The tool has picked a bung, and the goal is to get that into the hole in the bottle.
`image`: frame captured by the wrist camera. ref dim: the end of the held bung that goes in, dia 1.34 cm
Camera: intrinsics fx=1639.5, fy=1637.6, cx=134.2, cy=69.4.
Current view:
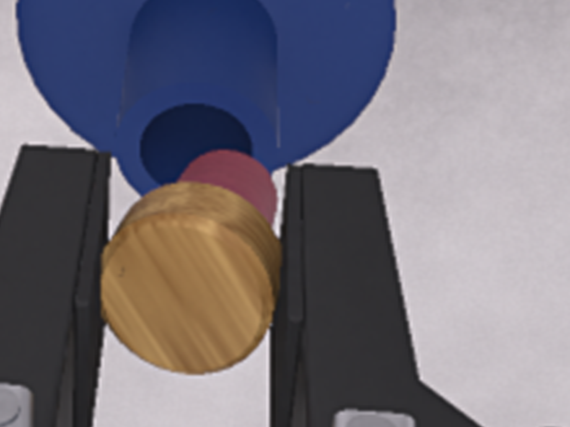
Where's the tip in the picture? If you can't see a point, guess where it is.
[228, 196]
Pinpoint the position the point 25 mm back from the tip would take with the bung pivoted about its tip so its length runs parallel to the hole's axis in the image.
[222, 340]
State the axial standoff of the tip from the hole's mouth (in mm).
9.1 mm
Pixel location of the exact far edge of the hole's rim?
[193, 196]
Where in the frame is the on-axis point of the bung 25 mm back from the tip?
[181, 298]
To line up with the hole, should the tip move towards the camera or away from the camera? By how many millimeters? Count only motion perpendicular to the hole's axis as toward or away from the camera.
Away, 0.2 mm
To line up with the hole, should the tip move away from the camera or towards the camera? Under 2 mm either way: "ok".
ok
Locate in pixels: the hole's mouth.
[196, 150]
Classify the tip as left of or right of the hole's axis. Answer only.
Right
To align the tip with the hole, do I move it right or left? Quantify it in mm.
Left, 4.1 mm
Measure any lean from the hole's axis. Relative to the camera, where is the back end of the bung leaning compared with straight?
Toward the camera
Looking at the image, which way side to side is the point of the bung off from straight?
Right
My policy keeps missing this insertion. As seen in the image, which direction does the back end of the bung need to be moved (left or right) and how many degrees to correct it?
Right, 10 degrees
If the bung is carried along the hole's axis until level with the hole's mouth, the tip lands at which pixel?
[230, 151]
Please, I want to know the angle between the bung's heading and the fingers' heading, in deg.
15 deg
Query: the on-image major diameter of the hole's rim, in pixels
114 px
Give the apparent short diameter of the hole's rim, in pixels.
93 px
